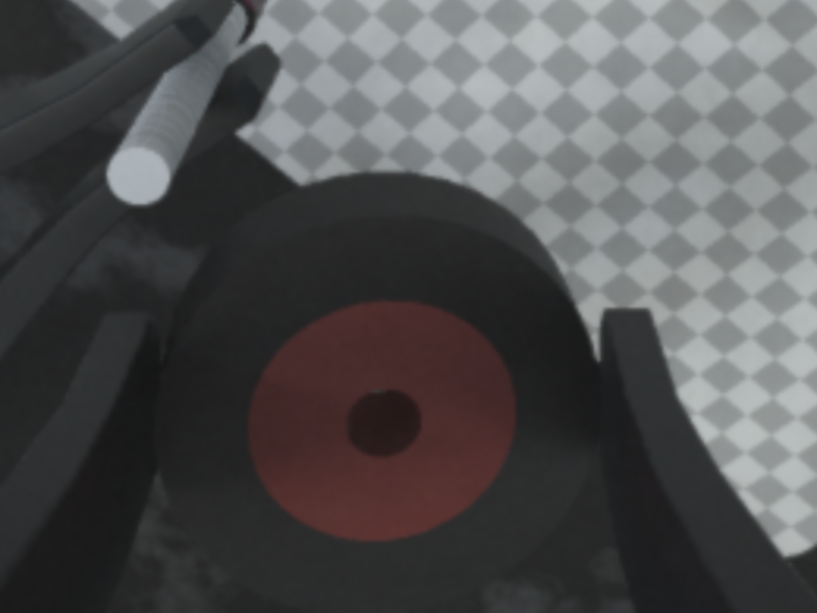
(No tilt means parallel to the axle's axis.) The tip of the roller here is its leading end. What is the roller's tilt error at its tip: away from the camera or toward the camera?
The tip is off by 2.6° away from the camera.
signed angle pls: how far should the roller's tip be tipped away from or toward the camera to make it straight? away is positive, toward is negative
-2.6°
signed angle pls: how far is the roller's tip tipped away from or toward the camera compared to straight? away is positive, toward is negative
+2.6°
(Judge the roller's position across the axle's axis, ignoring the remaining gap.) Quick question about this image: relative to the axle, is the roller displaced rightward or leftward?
It's displaced rightward.
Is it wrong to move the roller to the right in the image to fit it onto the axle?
Yes
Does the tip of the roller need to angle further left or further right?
Further right
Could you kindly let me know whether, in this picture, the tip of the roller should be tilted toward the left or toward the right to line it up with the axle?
The tip should be tilted toward the right.
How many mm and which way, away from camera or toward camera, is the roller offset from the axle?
13.0 mm away from the camera.
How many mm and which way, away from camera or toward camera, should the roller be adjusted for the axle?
13.0 mm toward the camera.
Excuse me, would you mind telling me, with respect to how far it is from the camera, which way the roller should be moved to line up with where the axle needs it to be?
Nearer the camera
